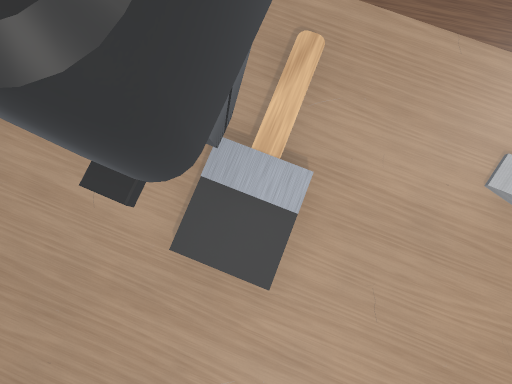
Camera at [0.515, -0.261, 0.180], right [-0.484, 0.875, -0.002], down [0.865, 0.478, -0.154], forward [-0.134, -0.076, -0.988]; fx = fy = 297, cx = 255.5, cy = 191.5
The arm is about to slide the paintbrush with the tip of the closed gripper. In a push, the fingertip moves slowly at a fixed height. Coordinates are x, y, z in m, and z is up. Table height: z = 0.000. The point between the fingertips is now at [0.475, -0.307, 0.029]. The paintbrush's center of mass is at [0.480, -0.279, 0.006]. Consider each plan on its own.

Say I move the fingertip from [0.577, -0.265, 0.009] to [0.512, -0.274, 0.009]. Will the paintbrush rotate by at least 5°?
No.

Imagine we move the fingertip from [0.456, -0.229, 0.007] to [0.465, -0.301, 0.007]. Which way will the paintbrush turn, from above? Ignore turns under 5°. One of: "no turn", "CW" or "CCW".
CCW

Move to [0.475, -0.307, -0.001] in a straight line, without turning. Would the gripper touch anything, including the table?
Yes.

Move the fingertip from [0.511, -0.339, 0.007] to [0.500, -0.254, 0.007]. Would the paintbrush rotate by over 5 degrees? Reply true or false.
true

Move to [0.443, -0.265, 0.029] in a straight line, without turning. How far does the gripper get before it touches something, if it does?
All the way
